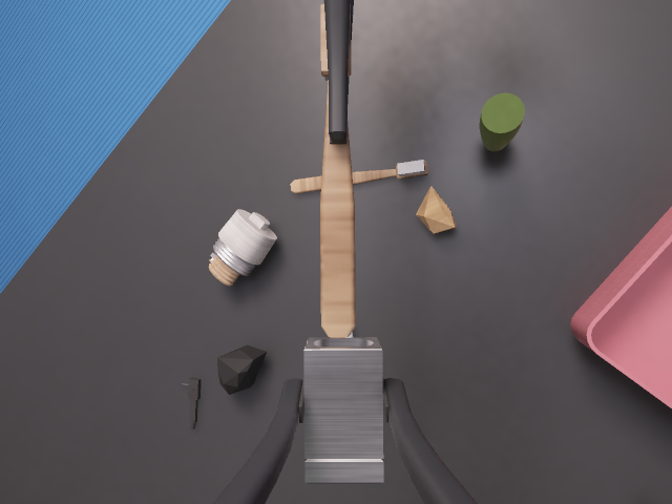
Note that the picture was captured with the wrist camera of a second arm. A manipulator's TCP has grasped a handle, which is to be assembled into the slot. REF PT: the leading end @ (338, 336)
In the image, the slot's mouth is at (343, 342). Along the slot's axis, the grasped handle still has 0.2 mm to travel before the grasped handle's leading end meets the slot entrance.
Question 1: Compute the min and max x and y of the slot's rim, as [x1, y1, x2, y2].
[313, 338, 373, 347]

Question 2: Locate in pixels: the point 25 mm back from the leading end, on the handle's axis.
(337, 269)

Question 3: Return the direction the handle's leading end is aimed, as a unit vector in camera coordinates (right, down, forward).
[0.01, 1.00, 0.00]

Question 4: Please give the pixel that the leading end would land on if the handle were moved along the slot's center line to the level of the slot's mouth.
(338, 336)

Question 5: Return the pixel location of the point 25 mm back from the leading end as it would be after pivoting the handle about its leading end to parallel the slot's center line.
(337, 269)

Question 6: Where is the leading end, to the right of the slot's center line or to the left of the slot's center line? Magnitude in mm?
1.6 mm left

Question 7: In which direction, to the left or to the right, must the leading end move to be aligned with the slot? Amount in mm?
1.6 mm right

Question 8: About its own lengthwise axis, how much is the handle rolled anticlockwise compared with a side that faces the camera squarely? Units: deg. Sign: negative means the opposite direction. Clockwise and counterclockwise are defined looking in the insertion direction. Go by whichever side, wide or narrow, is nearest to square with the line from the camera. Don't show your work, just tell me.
-1

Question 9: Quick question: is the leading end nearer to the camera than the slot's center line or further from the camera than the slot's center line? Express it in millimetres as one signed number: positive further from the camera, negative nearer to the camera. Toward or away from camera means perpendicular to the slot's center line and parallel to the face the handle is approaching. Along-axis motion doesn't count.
9.0

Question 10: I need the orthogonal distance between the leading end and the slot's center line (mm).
9.1
